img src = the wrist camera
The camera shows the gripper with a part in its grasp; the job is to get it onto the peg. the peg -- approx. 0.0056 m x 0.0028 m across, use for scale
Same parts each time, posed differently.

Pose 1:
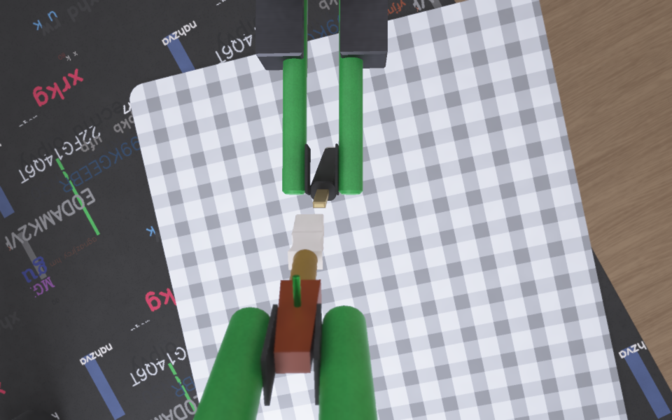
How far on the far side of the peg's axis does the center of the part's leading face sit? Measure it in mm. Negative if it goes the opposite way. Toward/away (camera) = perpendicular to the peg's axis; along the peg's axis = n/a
1.1
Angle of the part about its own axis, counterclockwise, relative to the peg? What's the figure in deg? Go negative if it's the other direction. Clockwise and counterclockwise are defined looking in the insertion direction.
-0.1
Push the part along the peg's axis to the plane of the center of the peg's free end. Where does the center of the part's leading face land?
(315,207)
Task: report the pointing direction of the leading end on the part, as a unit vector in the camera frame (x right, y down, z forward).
[0.00, -0.34, 0.94]
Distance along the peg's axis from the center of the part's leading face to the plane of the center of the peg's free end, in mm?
20.3 mm

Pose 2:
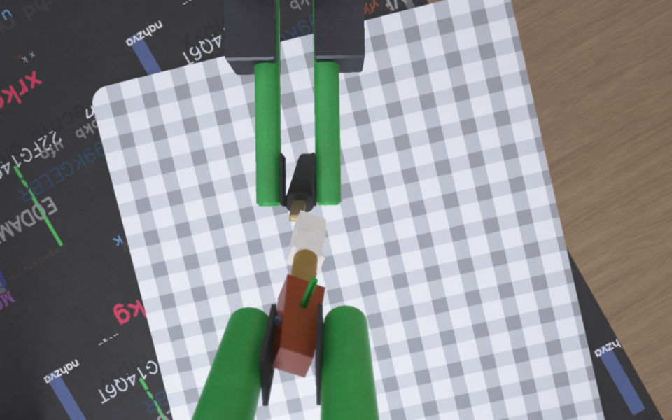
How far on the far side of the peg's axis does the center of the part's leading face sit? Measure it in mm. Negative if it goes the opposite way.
-2.0
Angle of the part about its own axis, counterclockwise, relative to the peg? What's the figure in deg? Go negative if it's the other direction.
-22.6
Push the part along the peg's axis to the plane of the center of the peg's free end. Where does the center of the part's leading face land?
(311,216)
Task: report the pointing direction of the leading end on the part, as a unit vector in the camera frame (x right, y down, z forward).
[0.00, -0.34, 0.94]
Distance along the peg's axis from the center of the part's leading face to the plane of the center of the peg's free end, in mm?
7.6 mm

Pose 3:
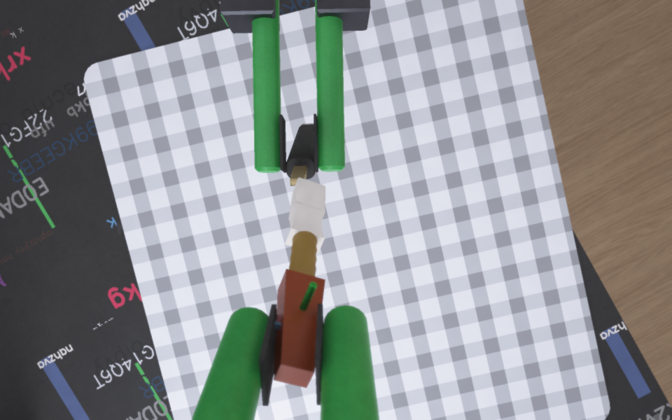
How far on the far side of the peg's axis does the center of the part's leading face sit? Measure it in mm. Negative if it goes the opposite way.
1.1
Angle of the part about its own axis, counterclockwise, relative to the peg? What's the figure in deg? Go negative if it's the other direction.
-21.2
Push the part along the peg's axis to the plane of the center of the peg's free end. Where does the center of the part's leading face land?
(309,188)
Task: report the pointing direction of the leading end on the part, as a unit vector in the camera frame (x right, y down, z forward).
[0.00, -0.53, 0.85]
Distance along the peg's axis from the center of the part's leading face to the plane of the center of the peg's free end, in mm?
2.7 mm

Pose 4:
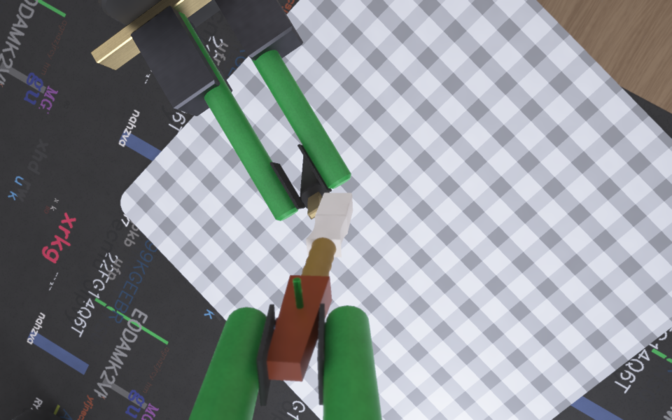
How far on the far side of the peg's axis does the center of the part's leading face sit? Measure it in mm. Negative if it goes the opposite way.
-4.7
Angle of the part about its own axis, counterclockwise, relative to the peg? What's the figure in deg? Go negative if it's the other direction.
-28.9
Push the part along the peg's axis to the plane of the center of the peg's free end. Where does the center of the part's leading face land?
(338,200)
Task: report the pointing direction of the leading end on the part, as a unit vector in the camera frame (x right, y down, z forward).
[0.15, -0.46, 0.87]
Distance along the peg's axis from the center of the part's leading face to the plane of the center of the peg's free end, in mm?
1.6 mm

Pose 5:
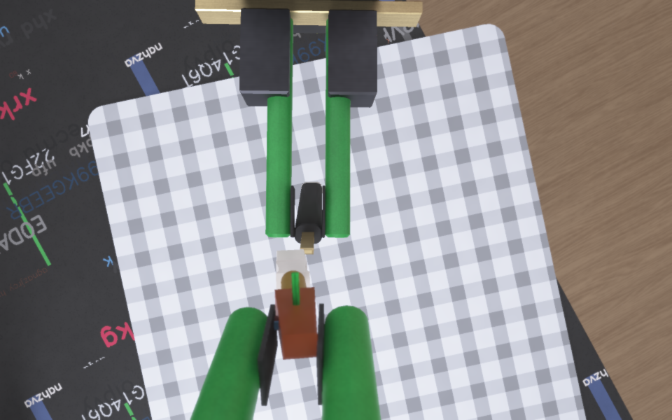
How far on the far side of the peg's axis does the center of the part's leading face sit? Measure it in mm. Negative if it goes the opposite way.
1.9
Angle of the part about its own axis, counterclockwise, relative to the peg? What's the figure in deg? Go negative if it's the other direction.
1.9
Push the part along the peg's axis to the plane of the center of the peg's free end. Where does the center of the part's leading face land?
(291,254)
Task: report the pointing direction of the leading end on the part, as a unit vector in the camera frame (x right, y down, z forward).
[-0.11, -0.12, 0.99]
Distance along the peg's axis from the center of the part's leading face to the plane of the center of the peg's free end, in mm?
5.7 mm

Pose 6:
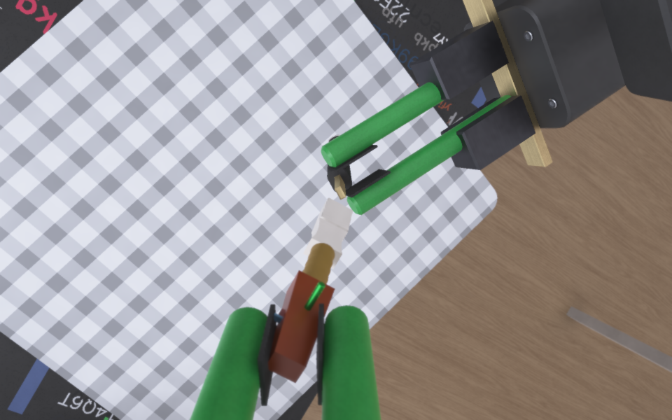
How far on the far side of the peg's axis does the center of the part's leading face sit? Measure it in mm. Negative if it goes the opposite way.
0.2
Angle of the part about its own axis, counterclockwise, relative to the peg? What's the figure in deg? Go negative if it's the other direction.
35.0
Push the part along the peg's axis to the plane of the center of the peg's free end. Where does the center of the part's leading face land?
(335,194)
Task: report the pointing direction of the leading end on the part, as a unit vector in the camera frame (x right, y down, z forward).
[0.14, -0.41, 0.90]
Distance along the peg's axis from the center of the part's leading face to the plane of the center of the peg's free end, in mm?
22.8 mm

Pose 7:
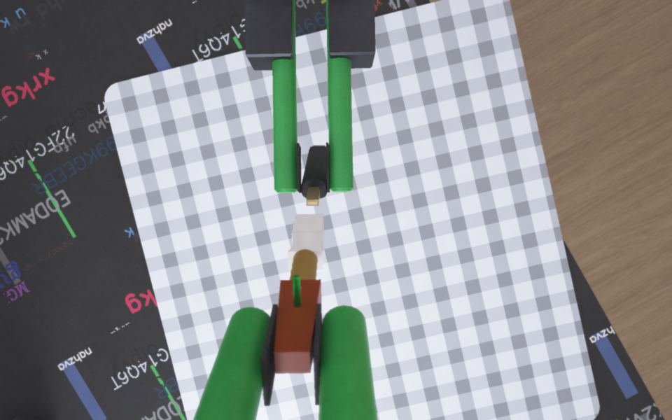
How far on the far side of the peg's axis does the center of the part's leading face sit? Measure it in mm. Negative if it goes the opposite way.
0.0
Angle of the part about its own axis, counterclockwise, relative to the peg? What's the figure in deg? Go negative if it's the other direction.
0.0
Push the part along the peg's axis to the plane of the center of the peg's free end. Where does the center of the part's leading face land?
(312,203)
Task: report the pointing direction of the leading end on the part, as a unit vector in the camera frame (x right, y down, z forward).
[0.00, -0.34, 0.94]
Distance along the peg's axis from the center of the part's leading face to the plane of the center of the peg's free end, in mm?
25.1 mm

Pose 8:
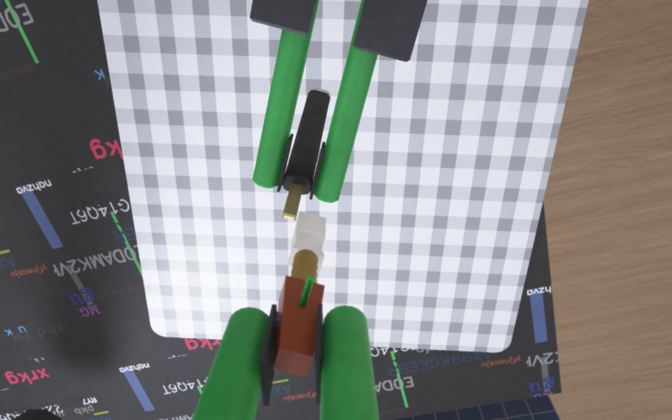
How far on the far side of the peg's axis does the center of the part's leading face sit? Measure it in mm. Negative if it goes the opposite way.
-2.4
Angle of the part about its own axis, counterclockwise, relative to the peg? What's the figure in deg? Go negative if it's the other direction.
-2.0
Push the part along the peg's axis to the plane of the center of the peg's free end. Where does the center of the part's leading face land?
(311,218)
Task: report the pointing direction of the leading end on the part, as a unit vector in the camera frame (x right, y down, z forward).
[0.00, -0.34, 0.94]
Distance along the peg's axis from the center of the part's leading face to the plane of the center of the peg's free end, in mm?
3.3 mm
